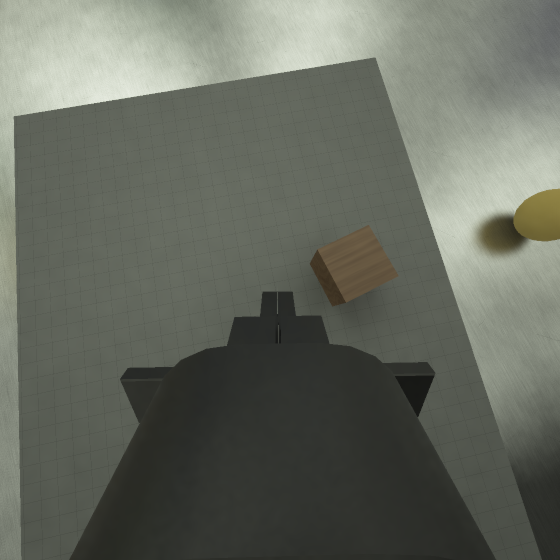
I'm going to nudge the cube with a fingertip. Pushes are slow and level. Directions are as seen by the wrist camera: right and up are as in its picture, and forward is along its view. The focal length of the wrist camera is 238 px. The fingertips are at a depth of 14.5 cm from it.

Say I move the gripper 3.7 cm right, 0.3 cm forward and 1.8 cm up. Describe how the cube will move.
It slides along with almost no turn.

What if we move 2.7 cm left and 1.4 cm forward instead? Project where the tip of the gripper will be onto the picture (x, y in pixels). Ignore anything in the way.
(237, 300)

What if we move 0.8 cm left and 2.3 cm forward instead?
(266, 300)
